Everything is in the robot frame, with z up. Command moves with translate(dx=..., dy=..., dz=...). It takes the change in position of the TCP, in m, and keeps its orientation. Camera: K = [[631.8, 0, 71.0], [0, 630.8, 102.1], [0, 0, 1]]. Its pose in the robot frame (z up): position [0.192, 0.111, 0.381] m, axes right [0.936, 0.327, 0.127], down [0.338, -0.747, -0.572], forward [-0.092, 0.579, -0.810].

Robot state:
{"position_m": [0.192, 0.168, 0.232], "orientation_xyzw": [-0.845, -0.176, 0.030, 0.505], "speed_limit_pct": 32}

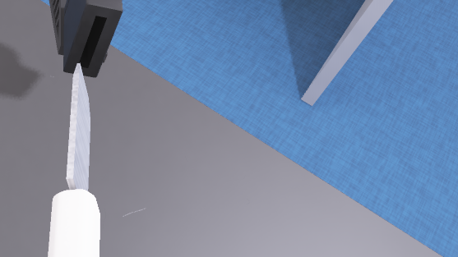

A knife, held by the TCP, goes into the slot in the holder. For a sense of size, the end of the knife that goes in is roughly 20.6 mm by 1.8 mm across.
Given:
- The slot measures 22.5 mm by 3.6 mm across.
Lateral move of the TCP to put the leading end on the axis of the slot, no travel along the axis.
translate(dx=0.002, dy=0.001, dz=0.005)
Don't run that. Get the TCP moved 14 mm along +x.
translate(dx=0.014, dy=0.000, dz=0.000)
